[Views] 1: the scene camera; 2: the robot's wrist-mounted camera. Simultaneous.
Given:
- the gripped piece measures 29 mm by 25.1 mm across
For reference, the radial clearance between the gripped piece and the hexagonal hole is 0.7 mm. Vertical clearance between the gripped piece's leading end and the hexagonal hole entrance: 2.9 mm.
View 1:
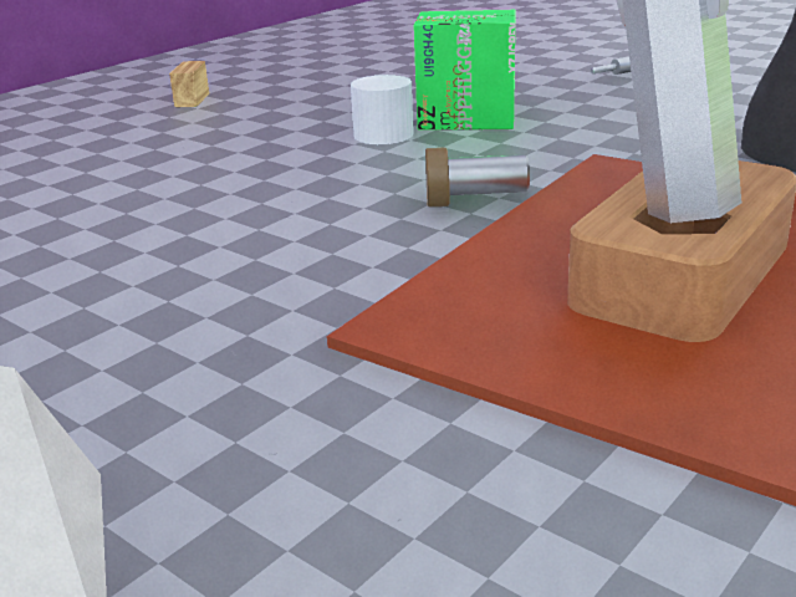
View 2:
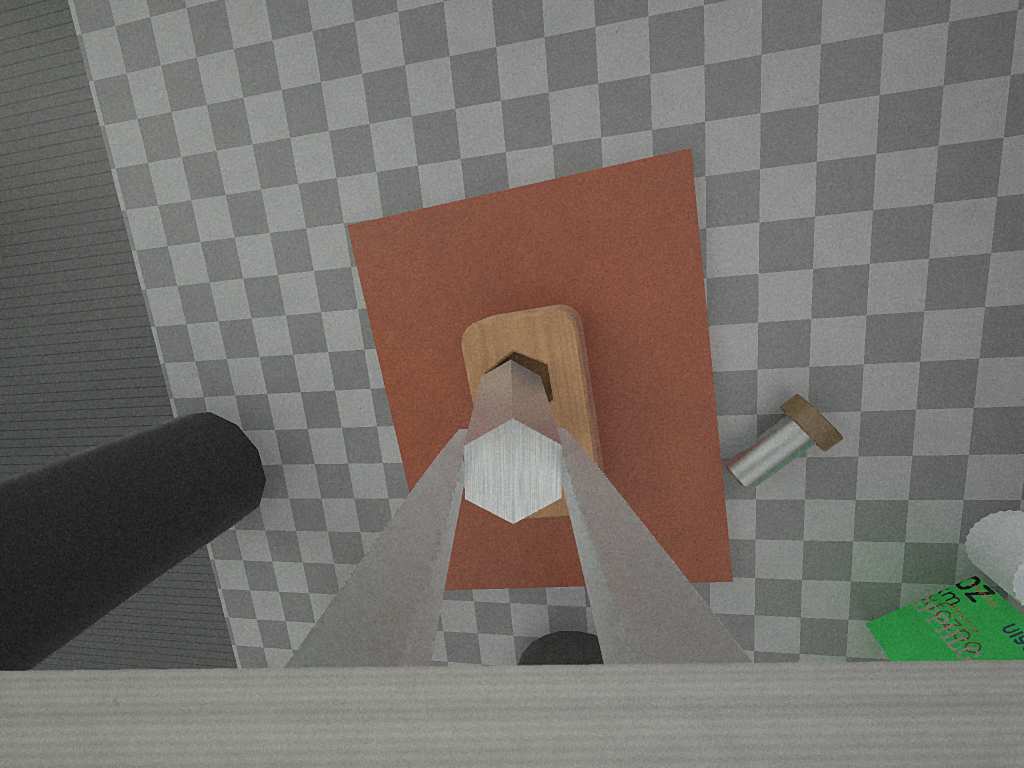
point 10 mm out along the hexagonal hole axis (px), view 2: [515, 392]
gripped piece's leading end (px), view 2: [510, 392]
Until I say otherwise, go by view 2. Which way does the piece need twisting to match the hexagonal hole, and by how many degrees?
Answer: Counterclockwise, 10°
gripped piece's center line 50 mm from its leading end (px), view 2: [511, 428]
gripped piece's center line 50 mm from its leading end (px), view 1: [678, 52]
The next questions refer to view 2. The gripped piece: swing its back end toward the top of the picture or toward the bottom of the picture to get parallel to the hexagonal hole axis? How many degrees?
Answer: down, 1 deg
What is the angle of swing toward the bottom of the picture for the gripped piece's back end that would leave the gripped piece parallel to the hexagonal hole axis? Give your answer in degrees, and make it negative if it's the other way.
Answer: 1
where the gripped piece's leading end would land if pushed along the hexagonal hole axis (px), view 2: [512, 391]
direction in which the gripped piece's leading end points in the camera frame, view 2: [-0.01, -0.22, 0.98]
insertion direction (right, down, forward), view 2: [0.20, -0.23, 0.95]
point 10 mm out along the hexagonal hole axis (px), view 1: [683, 187]
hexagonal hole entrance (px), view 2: [519, 386]
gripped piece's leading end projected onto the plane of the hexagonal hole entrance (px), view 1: [693, 216]
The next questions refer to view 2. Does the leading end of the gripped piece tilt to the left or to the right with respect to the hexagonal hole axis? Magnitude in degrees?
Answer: left, 12 deg
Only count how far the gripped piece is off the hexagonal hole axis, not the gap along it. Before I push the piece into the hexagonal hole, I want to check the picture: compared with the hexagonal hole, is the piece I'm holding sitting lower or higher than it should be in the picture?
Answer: lower
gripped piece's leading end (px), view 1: [694, 208]
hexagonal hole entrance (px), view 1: [680, 216]
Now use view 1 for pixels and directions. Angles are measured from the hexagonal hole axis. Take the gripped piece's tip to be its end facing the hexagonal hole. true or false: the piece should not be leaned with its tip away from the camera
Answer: false
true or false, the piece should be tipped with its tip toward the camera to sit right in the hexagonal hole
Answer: false
